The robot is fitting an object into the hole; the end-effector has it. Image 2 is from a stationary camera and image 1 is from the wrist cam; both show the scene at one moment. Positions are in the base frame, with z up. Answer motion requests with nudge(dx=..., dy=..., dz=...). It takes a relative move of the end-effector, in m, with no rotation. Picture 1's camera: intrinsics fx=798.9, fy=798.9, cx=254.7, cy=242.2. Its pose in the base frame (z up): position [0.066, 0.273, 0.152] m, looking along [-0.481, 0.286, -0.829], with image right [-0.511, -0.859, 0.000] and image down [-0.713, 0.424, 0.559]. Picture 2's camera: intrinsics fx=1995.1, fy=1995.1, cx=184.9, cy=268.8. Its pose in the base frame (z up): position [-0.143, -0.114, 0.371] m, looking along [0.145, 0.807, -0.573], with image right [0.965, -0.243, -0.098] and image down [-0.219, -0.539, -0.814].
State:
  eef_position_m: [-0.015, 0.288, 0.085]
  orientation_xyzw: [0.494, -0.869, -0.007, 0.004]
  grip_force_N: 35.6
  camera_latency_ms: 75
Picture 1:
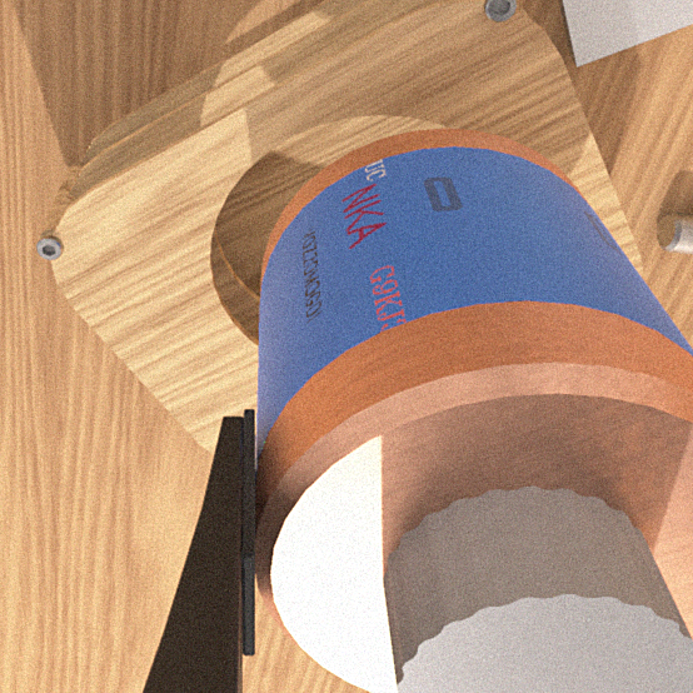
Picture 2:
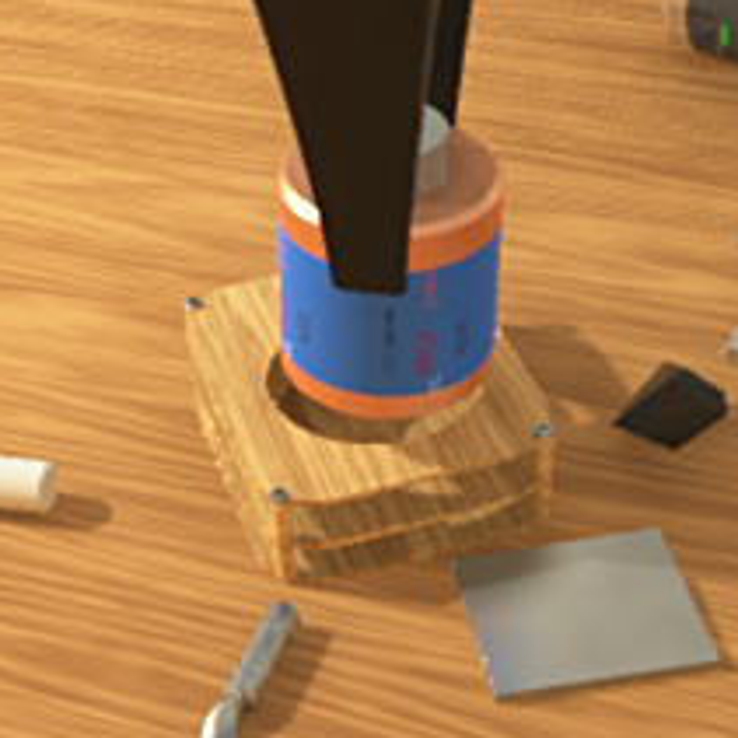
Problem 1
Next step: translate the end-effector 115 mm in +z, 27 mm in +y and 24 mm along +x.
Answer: nudge(dx=0.024, dy=0.027, dz=0.115)

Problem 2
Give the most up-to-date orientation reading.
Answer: [0.494, -0.869, -0.007, 0.004]
